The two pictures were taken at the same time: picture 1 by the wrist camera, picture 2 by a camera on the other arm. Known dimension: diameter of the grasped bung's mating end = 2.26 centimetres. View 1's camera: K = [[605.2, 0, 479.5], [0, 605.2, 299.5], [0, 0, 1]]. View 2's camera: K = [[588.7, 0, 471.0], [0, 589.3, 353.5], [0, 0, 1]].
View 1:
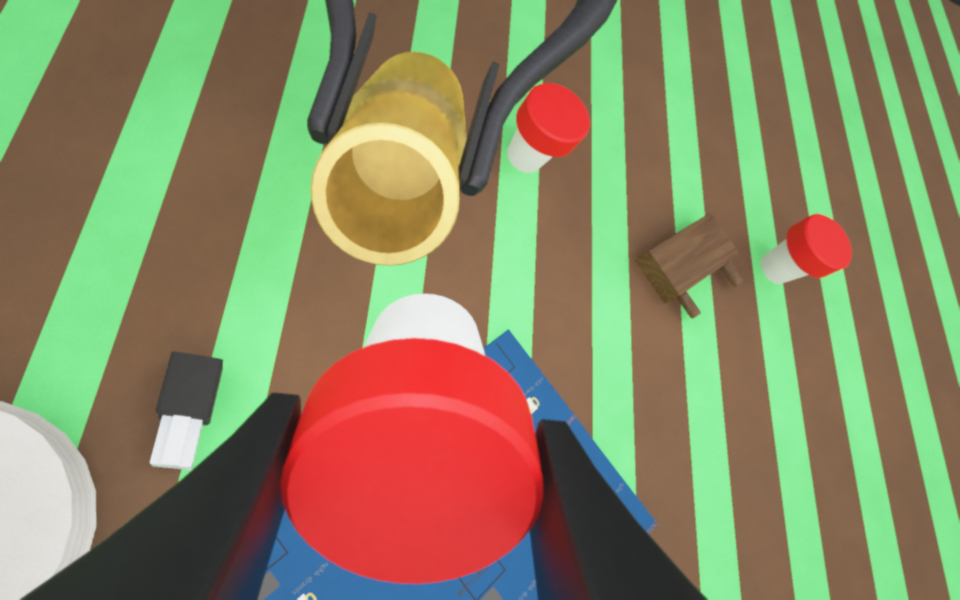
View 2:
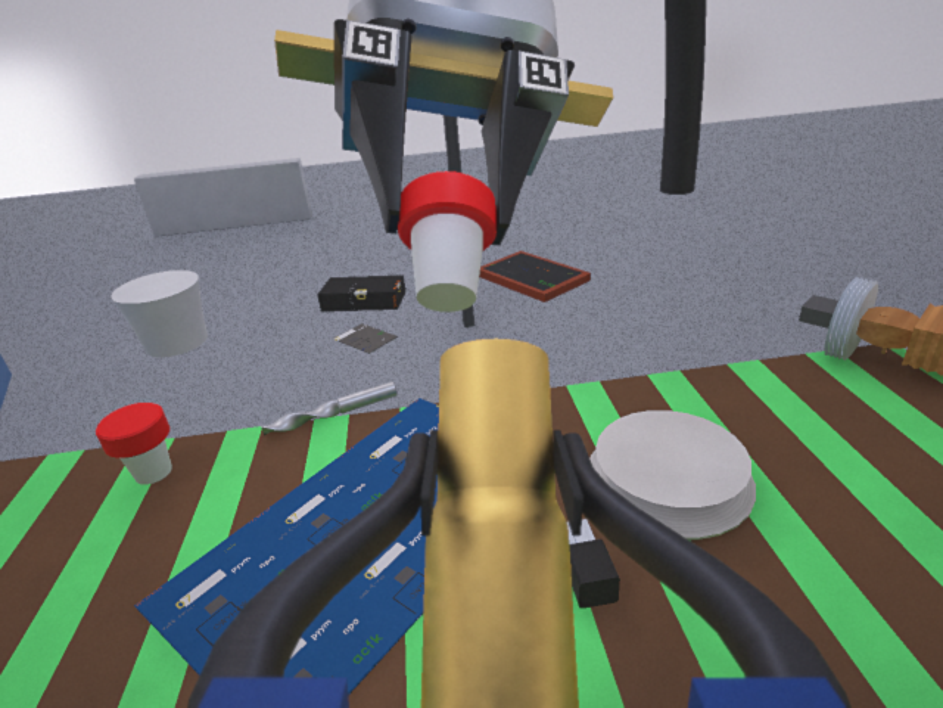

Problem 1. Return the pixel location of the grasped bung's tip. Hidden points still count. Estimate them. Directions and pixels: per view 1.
(425, 340)

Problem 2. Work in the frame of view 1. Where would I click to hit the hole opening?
(385, 199)

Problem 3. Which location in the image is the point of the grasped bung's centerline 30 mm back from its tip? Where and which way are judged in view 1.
(416, 466)

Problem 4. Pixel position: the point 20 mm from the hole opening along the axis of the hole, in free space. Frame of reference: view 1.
(373, 236)

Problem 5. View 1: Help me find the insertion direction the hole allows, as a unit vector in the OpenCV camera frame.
[-0.04, -0.46, 0.89]

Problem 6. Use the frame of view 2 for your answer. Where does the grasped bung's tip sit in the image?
(446, 298)

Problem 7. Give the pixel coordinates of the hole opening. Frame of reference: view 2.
(494, 359)

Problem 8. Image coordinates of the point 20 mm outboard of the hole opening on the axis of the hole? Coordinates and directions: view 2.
(493, 293)

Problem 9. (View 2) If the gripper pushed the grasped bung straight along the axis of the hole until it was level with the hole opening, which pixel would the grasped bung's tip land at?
(445, 376)

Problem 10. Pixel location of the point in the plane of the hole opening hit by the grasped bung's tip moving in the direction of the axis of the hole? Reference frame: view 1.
(430, 277)

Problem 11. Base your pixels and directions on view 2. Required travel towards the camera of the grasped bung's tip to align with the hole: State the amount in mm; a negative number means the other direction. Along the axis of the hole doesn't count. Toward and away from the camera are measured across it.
13.3

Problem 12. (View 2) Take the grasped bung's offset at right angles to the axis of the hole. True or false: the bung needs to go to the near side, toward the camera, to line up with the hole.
True

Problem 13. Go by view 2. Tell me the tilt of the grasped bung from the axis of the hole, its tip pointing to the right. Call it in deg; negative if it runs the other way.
0

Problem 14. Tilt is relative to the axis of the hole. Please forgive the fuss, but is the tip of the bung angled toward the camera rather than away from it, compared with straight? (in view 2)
Yes

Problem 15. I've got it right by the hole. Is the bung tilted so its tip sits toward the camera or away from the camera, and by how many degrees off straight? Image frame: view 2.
Tip toward the camera, 2°

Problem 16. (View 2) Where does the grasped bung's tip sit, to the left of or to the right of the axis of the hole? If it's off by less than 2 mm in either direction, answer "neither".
Left

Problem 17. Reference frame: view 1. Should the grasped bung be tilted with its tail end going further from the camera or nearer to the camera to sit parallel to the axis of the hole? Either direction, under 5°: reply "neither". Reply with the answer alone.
neither

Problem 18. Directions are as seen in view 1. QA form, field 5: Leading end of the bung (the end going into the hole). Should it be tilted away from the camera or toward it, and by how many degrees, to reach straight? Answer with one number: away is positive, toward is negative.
2°

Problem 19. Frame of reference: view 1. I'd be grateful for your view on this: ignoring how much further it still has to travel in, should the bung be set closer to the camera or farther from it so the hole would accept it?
closer
